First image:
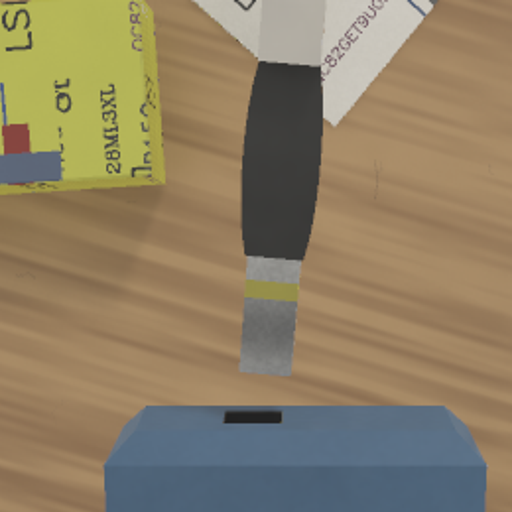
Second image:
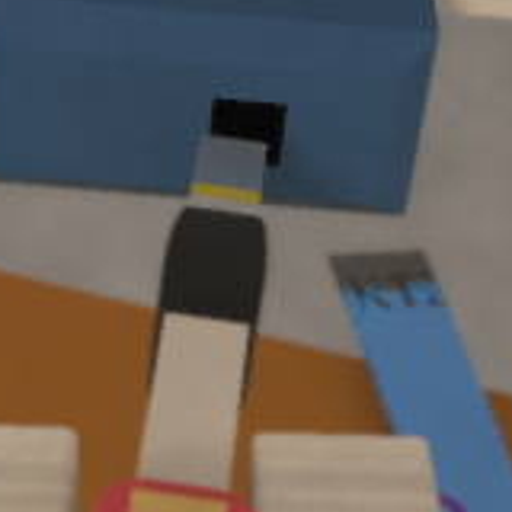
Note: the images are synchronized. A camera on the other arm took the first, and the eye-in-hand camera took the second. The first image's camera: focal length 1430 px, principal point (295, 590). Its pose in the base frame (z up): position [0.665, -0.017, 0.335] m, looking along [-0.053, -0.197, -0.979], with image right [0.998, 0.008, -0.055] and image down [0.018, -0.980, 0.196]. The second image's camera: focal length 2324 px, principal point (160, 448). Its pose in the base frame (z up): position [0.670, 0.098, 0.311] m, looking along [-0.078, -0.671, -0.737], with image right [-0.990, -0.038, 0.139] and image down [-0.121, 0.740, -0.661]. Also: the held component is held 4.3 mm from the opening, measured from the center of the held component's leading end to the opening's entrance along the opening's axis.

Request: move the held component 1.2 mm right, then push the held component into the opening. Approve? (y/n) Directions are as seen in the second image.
No. Swing the held component's tail end 5° right and 2° to the far side, pivoting on its tip. Then make that move, and push it straight in.
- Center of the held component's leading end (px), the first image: (266, 369)
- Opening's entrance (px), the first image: (253, 416)
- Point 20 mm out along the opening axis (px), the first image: (251, 184)
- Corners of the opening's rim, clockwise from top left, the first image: (226, 410), (281, 410), (280, 422), (224, 422)
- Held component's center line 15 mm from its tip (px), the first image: (279, 194)
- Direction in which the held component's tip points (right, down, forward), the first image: [-0.09, 0.93, 0.36]
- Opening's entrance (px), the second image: (246, 133)
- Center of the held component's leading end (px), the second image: (230, 166)
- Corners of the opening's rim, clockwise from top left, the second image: (214, 99), (286, 105), (277, 166), (207, 160)
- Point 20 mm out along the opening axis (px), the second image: (249, 303)
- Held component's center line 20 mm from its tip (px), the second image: (205, 332)
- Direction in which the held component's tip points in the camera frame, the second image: [0.10, -0.61, 0.79]
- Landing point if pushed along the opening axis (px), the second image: (229, 132)
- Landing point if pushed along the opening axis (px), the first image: (266, 416)
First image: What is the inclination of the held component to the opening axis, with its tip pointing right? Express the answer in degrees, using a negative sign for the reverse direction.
-5
